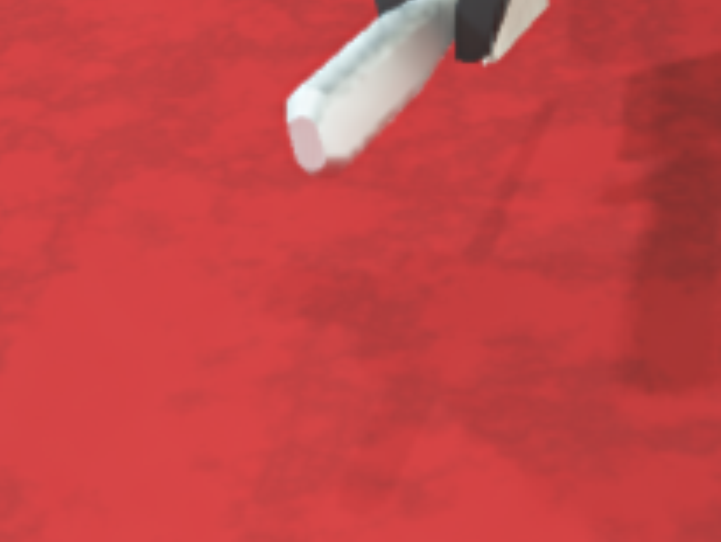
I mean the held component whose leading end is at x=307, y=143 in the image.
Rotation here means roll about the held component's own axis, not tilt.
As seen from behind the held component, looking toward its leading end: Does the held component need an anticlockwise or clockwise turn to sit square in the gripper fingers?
anticlockwise
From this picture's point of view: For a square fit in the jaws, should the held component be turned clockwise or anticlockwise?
clockwise
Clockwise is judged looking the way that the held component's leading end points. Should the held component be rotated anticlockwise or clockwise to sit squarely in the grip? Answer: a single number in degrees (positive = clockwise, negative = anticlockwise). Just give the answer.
-15
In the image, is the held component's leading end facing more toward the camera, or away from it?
toward
